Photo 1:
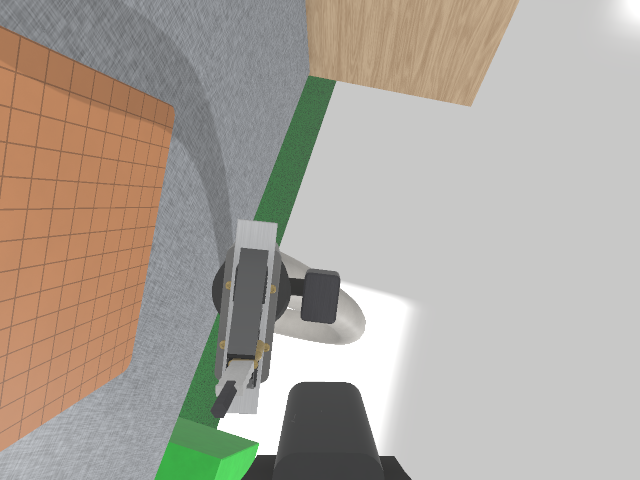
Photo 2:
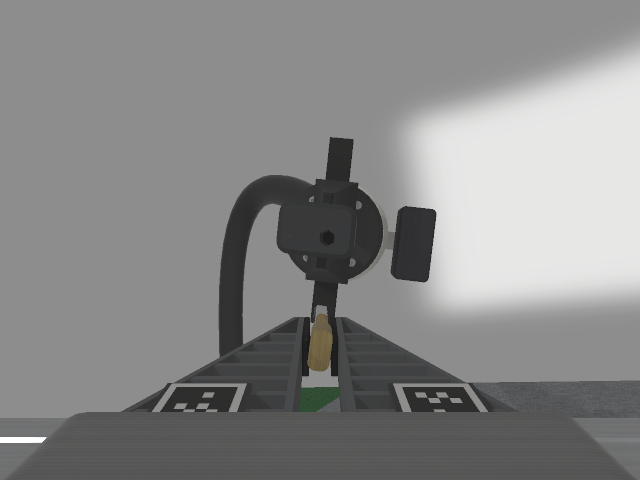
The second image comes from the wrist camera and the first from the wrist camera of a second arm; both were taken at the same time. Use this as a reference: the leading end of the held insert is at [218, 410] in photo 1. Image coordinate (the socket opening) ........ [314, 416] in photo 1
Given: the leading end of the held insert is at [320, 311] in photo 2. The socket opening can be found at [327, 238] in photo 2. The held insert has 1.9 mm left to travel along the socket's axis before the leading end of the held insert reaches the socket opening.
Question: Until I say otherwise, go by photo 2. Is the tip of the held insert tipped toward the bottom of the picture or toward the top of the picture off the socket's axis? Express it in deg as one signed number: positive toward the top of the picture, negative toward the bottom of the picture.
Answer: -0.4

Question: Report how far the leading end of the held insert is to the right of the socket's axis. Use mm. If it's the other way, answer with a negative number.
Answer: -2.6

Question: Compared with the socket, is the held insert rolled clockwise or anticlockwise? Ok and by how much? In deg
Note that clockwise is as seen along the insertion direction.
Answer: Clockwise, 1.9 deg

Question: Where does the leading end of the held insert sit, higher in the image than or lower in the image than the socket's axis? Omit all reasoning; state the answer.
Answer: Lower

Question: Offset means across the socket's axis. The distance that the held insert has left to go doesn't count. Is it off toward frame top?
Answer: No
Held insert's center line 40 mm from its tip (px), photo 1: [244, 361]
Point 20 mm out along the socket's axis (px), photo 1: [315, 391]
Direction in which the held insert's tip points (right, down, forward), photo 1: [-0.01, 0.08, -1.00]
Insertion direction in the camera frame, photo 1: [0.01, -0.01, -1.00]
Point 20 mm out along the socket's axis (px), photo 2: [322, 238]
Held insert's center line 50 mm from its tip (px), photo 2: [320, 342]
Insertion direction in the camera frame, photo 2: [0.09, -0.01, 1.00]
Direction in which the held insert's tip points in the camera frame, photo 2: [0.00, 0.00, 1.00]
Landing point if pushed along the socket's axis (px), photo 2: [320, 310]
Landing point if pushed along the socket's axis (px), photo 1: [217, 413]
